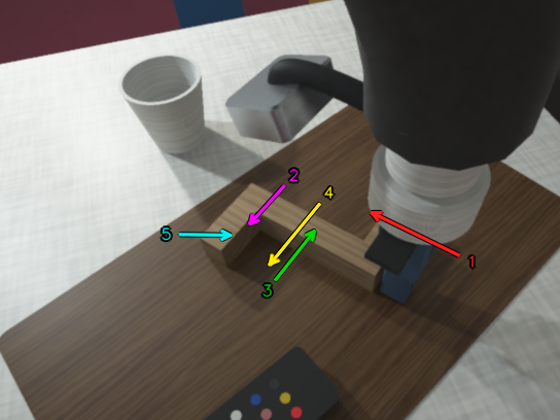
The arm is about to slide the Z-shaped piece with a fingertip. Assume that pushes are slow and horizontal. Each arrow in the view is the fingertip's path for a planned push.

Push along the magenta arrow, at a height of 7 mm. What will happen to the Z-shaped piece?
It slides, and turns counterclockwise by about 20° (seen from above).
